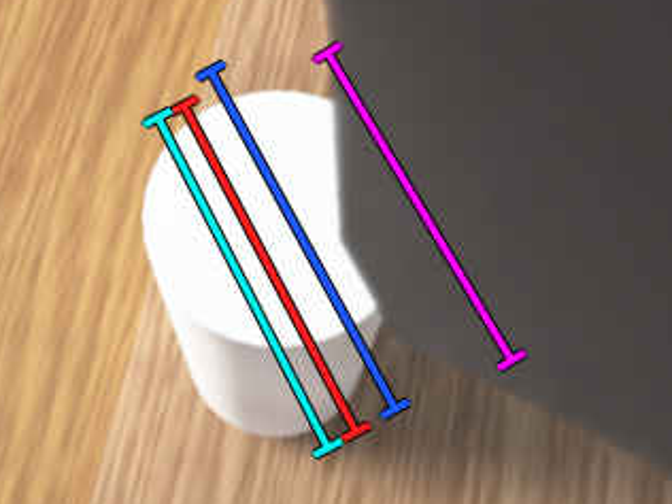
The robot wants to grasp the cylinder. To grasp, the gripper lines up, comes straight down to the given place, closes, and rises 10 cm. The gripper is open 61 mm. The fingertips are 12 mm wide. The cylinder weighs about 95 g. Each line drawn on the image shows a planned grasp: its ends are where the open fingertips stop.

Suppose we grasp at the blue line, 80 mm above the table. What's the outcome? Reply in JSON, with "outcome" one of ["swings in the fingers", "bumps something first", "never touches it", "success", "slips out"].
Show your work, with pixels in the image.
Open fingertips: (210, 70) and (395, 408)
Way in: clear.
The fingers overlap it by 10 mm from their tips.
Width at the pads: 38 mm
Once gripped, the pads press on it head-on.
Weight: about 95 g
Center of mass: (276, 295), 3 mm horizontally from the middle of where it's gripped
The pads can hold that.
Answer: {"outcome": "success"}
